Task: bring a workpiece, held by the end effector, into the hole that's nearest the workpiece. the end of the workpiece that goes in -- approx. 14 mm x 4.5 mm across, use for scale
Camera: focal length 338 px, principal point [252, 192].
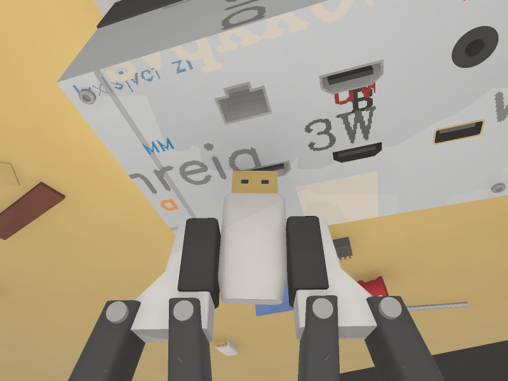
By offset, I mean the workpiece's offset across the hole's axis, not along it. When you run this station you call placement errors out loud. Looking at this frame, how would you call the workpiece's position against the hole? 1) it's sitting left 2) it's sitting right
1

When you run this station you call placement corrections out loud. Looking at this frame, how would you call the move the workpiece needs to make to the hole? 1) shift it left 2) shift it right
2

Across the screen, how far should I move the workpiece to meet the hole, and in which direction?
3.9 mm to the right

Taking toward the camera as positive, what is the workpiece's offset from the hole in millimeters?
1.2 mm

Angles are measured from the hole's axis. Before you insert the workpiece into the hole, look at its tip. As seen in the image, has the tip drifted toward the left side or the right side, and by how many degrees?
The right side, 2 degrees

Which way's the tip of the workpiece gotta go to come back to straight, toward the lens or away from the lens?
Away

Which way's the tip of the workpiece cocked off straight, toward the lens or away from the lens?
Toward

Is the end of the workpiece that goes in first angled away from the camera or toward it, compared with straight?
toward

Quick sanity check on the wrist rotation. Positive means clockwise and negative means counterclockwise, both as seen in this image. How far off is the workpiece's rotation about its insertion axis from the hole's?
15°

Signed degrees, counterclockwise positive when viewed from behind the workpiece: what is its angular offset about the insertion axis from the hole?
-15

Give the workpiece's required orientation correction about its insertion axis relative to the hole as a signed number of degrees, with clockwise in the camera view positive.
-15°
